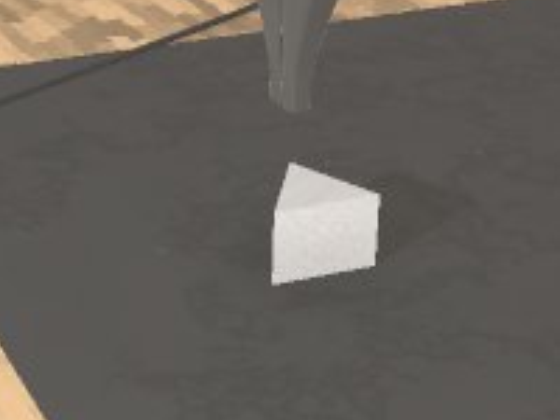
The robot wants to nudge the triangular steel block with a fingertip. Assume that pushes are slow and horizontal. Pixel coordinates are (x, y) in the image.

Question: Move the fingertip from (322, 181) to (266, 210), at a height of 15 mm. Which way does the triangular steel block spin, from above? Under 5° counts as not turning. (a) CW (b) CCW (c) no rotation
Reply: b
